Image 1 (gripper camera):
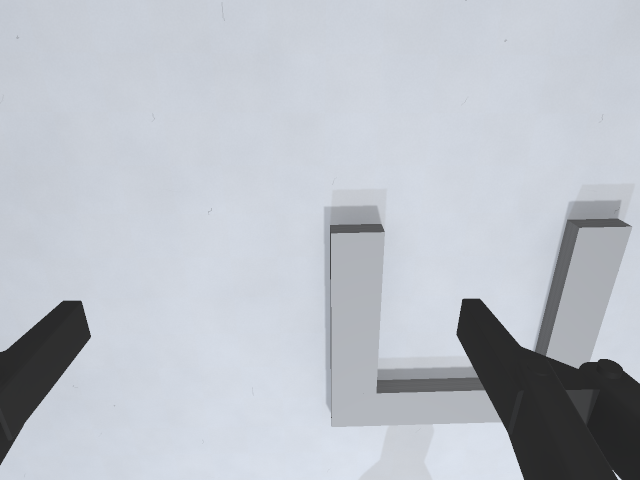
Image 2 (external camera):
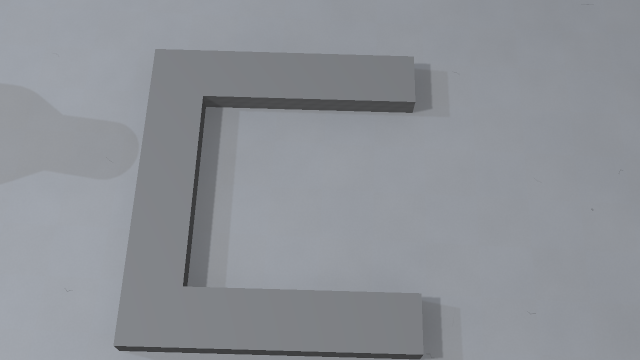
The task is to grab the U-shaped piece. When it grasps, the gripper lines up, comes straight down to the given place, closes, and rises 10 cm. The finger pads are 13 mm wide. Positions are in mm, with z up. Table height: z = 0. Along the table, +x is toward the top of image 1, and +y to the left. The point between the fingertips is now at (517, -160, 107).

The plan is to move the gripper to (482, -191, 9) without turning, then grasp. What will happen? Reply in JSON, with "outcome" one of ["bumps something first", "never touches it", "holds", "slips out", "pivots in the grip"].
{"outcome": "holds"}

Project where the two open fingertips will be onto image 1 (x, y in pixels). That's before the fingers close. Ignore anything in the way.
(252, 265) and (448, 264)
